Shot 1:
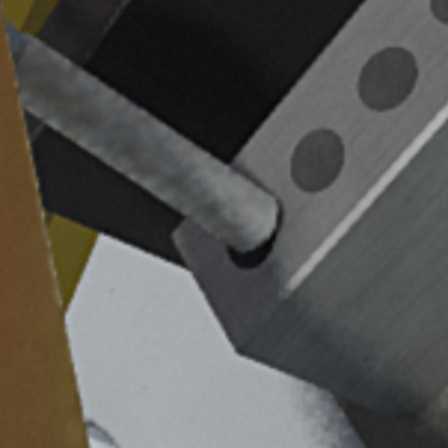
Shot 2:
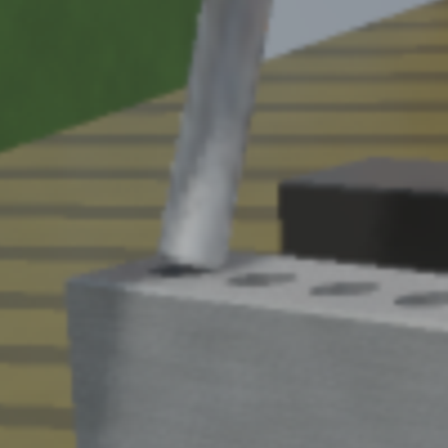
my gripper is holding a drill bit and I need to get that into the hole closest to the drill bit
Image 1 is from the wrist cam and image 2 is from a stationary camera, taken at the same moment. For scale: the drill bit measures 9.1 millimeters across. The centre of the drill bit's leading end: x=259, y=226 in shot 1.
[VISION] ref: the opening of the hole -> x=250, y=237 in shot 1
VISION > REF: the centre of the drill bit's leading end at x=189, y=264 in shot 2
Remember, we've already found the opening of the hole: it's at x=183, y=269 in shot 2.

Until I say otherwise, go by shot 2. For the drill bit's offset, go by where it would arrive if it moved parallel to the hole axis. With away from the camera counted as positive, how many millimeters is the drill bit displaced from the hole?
-2.8 mm

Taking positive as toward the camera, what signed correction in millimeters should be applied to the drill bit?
-2.8 mm

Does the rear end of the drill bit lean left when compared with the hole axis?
No

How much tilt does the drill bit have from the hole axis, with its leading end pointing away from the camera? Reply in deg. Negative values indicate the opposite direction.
-10
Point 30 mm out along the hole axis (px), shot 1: x=85, y=163
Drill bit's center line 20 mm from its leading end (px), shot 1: x=144, y=149
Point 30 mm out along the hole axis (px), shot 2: x=169, y=48
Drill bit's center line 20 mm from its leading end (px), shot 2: x=217, y=116
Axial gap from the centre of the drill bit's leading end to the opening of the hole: 0.12 cm
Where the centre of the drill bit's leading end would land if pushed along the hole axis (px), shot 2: x=190, y=273
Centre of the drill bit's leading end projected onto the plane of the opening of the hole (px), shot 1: x=266, y=229
